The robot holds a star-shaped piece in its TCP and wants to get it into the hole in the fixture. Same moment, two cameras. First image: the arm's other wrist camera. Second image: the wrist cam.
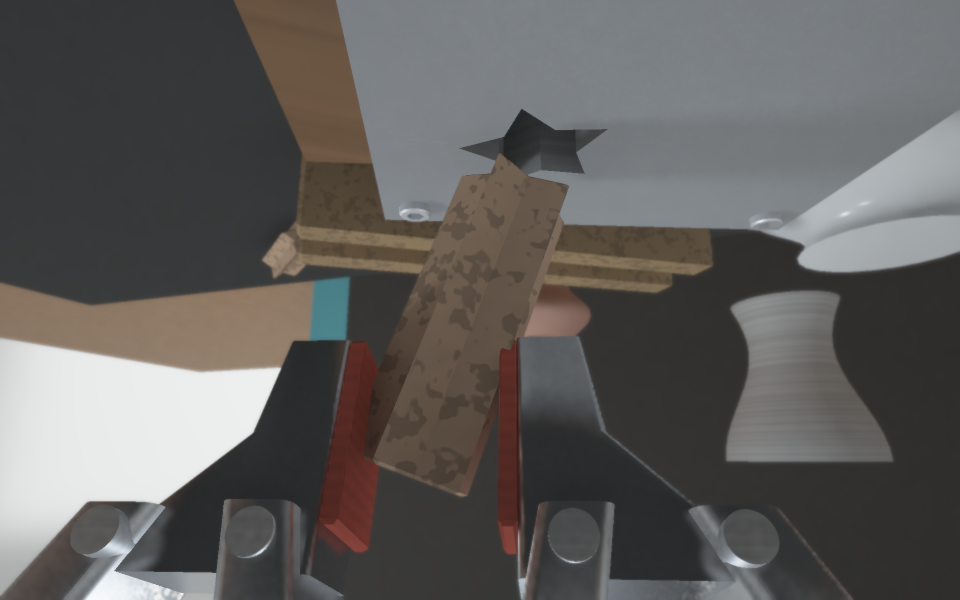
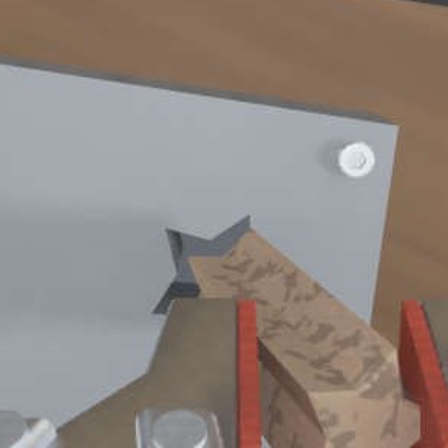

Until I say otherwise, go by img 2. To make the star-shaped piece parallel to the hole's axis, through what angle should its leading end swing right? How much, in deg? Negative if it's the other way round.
20
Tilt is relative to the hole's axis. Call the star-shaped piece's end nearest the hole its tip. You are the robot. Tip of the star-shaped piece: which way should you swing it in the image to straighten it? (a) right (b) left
a
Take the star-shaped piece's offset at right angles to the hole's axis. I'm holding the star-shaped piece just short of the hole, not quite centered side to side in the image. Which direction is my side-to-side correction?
Leftward.
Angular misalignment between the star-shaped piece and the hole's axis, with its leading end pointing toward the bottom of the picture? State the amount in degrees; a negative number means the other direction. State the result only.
-5
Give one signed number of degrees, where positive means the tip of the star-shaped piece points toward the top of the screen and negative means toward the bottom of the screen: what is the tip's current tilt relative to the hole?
5
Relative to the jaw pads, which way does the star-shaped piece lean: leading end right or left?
Left
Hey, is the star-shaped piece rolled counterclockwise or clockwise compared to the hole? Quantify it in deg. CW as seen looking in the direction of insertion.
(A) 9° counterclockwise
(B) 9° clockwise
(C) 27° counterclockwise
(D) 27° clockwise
A
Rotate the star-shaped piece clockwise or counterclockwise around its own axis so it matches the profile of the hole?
Clockwise
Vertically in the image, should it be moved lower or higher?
Lower
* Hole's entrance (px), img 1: (534, 150)
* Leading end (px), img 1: (519, 189)
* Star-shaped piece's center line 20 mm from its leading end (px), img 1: (468, 322)
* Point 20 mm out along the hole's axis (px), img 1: (538, 292)
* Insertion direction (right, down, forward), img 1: [0.00, -0.97, 0.26]
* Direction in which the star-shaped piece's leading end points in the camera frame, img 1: [0.34, -0.89, 0.30]
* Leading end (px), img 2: (231, 285)
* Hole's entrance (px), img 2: (216, 280)
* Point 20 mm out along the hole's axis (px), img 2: (213, 325)
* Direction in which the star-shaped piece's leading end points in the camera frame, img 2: [-0.34, -0.04, 0.94]
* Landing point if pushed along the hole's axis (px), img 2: (231, 275)
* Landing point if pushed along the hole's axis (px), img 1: (519, 154)
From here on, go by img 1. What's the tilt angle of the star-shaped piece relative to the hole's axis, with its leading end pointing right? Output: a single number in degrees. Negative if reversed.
20
